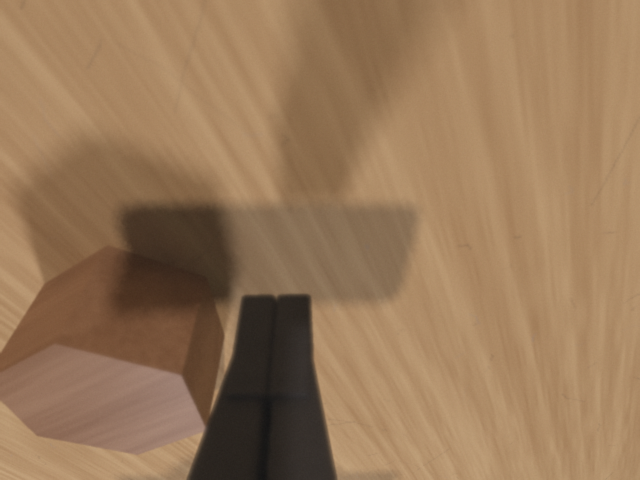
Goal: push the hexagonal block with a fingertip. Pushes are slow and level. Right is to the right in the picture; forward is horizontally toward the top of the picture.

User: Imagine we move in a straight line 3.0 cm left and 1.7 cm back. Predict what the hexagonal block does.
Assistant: It slides along with almost no turn.
